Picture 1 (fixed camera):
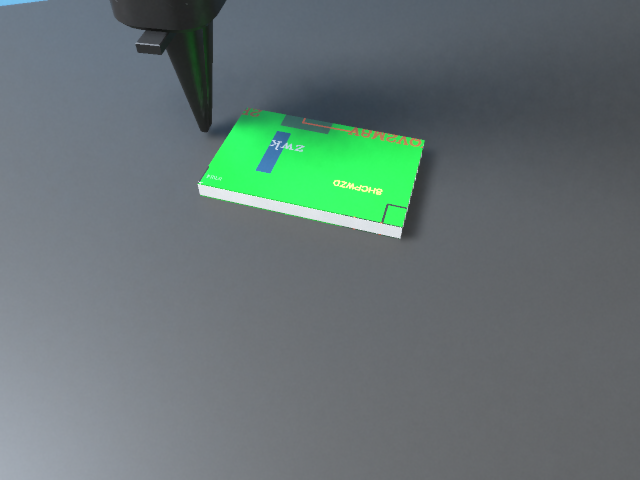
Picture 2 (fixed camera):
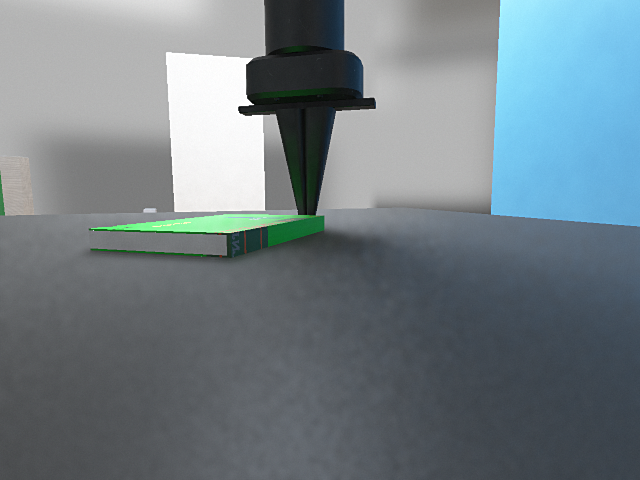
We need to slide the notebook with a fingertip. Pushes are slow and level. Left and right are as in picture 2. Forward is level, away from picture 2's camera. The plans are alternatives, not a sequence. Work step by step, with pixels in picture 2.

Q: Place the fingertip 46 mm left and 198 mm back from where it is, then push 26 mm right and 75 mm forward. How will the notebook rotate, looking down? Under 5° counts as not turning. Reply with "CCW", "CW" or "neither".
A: Center of mass: [229, 229]
Path: [155, 267] to [263, 240]
Looking along the push, its line passes 42 mm right of the center of mass.
Pushing on the right turns it counterclockwise.
Answer: CCW

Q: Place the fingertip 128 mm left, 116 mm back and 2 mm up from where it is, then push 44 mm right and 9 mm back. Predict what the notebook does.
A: Center of mass: [229, 229]
Path: [69, 237] to [140, 238]
Looking along the push, its line passes 54 mm right of the center of mass.
Pushing on the right turns it counterclockwise.
Answer: It slides, and turns counterclockwise by about 15° (seen from above).

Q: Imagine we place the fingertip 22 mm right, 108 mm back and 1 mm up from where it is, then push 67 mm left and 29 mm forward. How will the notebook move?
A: Center of mass: [229, 229]
Path: [339, 234] to [233, 230]
The line of the push goes through the center of mass.
That leaves almost no lever to turn it.
Answer: It slides along with almost no turn.

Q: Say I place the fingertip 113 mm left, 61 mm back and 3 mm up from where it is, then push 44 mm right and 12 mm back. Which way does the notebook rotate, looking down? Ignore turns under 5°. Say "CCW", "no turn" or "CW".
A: Center of mass: [229, 229]
Path: [141, 226] to [199, 227]
The line of the push goes through the center of mass.
That leaves almost no lever to turn it.
Answer: no turn

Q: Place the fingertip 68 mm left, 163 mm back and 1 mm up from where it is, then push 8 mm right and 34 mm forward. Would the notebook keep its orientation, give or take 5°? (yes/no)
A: Center of mass: [229, 229]
Path: [137, 251] to [182, 241]
Looking along the push, its line passes 1 mm left of the center of mass.
That leaves almost no lever to turn it.
Answer: yes

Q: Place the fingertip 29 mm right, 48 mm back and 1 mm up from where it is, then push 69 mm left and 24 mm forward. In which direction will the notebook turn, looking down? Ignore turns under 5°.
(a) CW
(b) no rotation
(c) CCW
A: Center of mass: [229, 229]
Path: [344, 226] to [254, 224]
Looking along the push, its line passes 53 mm right of the center of mass.
Pushing on the right turns it counterclockwise.
Answer: c
